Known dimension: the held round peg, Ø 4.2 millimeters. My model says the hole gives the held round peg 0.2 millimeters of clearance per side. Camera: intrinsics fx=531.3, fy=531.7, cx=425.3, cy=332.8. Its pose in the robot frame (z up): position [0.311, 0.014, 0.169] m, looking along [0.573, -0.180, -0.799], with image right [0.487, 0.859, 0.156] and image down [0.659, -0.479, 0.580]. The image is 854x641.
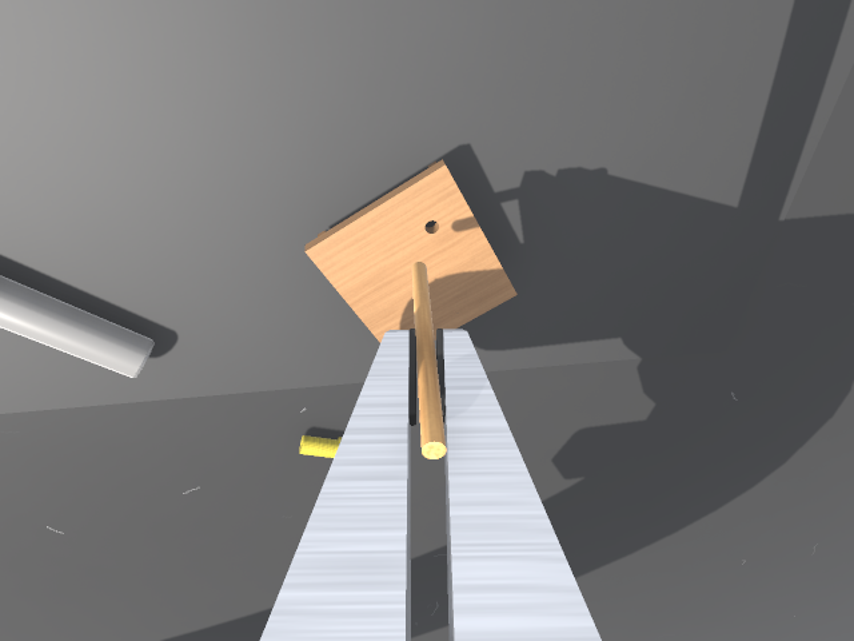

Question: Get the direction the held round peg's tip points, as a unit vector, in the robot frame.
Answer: [0.10, 0.07, -0.99]
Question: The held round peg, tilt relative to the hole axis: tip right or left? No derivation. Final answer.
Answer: Right
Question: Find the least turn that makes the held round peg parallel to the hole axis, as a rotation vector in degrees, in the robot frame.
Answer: [-4, 6, 0]
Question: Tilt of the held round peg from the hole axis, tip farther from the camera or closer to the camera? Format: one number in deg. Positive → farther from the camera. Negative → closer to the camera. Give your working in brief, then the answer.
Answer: If it were straight, the held round peg would be seen about 30° from end-on
It's seen about 26° from end-on
Its rear end leans 30 - 26 = 4° closer to the camera, so its tip points farther from the camera
=> 4
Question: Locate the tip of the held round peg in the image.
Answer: (419, 268)
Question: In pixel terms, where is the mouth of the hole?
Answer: (432, 227)
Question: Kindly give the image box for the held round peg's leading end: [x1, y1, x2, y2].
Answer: [411, 261, 426, 275]
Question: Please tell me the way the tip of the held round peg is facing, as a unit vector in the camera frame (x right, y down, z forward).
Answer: [-0.05, -0.54, 0.84]
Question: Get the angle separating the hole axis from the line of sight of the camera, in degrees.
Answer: 26
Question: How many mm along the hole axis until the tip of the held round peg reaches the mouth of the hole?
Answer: 23.3 mm
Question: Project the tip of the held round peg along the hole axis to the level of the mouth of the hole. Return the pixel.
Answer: (408, 232)
